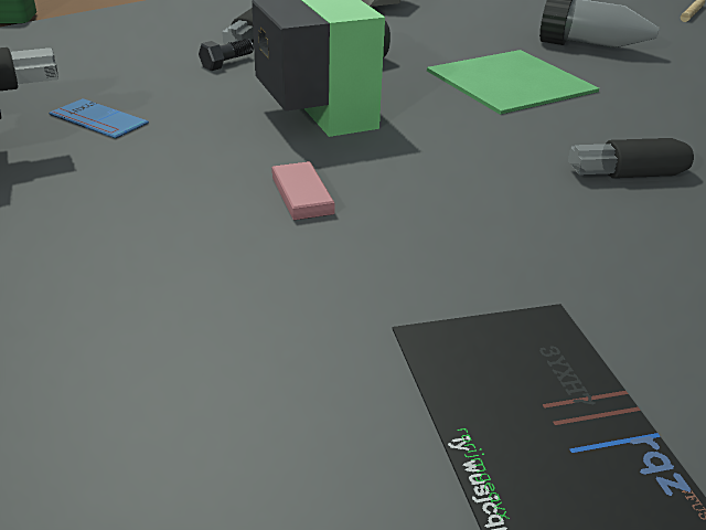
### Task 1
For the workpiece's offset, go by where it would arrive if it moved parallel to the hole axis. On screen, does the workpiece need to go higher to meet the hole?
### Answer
No
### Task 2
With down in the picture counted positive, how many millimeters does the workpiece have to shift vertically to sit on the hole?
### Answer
1.4 mm
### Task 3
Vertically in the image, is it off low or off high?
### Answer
High
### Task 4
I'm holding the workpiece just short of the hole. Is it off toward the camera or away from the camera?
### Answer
It's off away from the camera.
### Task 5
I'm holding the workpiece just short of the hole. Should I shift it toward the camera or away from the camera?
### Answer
I should shift it toward the camera.
